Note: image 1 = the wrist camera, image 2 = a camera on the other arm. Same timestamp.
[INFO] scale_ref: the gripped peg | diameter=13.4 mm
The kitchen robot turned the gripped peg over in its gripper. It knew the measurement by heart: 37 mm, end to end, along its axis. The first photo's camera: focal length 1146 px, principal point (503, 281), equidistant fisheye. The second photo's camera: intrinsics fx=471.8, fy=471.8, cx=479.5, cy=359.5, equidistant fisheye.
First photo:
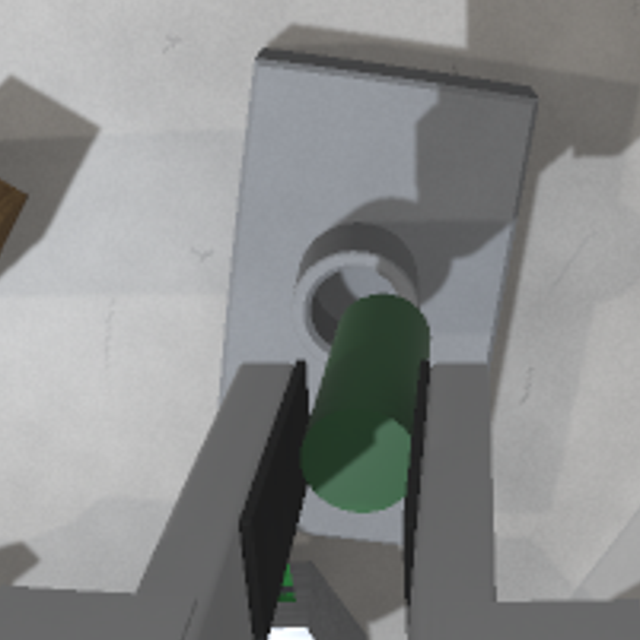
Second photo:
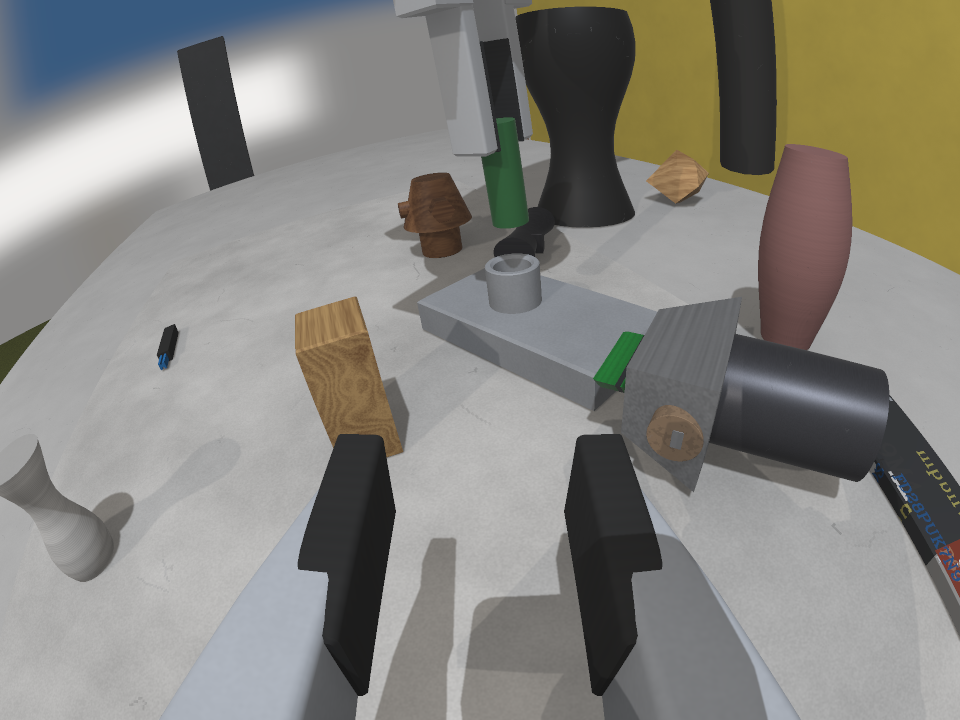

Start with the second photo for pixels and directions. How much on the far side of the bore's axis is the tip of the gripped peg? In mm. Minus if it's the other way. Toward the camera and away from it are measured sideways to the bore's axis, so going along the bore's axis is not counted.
4.7
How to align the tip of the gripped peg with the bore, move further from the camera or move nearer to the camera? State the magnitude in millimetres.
nearer, 4.7 mm
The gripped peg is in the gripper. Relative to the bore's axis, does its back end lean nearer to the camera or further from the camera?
nearer
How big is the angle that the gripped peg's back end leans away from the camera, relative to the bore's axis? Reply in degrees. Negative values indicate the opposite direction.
-3
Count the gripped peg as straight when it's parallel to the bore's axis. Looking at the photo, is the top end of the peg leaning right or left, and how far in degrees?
Left, 3°
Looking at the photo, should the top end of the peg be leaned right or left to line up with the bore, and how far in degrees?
Right, 3°
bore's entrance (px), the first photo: (355, 313)
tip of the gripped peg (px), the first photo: (383, 337)
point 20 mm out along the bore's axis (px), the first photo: (351, 365)
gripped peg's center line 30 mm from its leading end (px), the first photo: (364, 433)
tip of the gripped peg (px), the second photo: (510, 221)
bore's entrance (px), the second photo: (511, 263)
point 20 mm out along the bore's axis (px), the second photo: (506, 211)
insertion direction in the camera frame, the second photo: [0.12, 0.82, 0.55]
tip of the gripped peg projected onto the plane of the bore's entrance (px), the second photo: (514, 258)
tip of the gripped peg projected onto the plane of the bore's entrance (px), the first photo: (383, 301)
